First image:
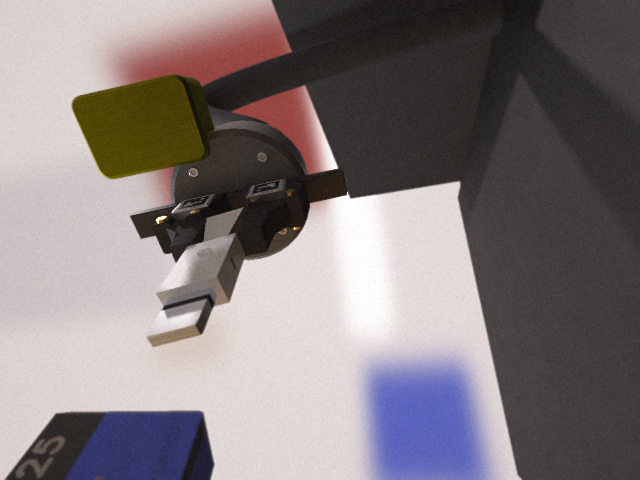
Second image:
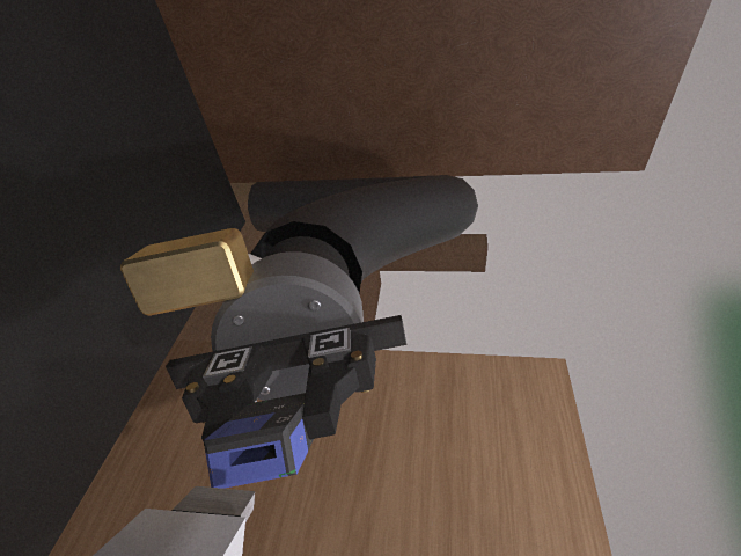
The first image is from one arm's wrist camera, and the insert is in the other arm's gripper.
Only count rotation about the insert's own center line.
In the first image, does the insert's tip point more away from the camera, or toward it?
toward
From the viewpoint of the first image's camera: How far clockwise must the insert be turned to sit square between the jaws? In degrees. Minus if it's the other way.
5
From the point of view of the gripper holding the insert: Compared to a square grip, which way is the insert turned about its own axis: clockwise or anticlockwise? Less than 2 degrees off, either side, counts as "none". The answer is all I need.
clockwise
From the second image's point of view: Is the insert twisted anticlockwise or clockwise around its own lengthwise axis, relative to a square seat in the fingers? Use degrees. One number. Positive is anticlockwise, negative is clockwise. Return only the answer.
-5
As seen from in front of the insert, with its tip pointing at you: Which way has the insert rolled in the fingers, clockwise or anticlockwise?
anticlockwise
